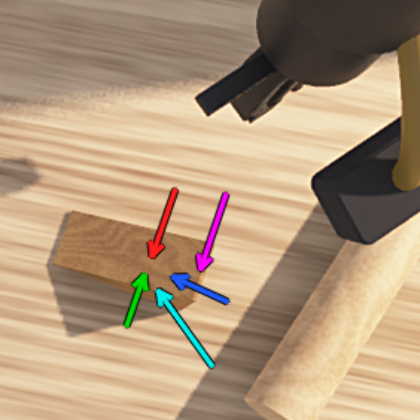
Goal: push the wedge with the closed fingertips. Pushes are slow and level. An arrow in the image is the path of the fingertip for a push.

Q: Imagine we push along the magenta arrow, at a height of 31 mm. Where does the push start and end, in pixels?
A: From [225, 194] to [200, 268]

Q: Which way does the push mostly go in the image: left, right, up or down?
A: down

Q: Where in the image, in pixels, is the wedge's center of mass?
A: [148, 263]

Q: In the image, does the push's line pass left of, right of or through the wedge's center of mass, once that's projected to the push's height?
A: Right of it

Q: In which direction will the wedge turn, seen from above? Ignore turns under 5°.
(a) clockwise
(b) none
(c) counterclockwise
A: a
